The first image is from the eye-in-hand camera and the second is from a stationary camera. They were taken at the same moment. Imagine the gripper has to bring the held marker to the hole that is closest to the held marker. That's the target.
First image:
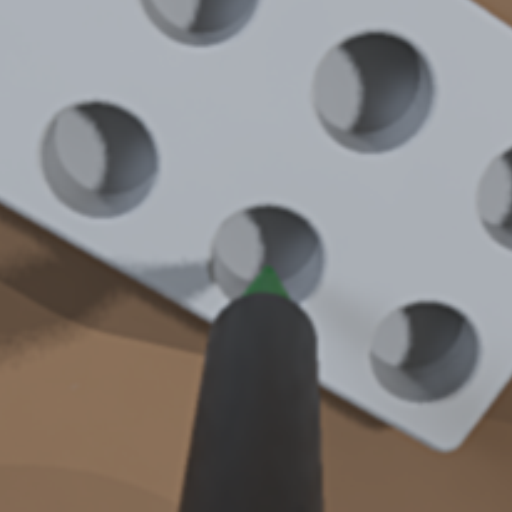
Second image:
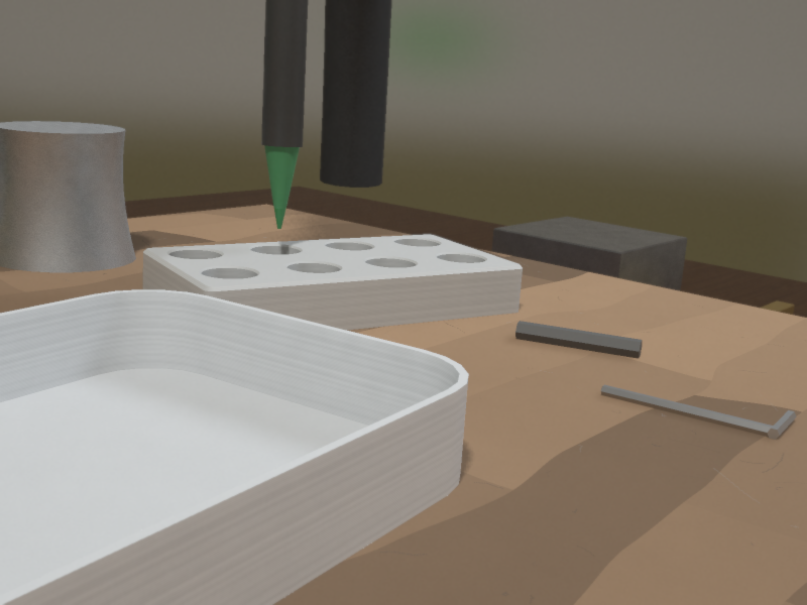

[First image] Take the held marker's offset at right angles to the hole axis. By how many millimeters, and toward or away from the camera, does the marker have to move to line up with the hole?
2 mm away from the camera.
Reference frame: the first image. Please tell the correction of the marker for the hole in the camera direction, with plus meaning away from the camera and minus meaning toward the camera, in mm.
+2 mm
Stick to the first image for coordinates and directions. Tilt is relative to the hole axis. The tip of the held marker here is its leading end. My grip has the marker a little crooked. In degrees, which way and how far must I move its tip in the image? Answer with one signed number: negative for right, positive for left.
2°
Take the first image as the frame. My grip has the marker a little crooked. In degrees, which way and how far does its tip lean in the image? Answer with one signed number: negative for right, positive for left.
-2°
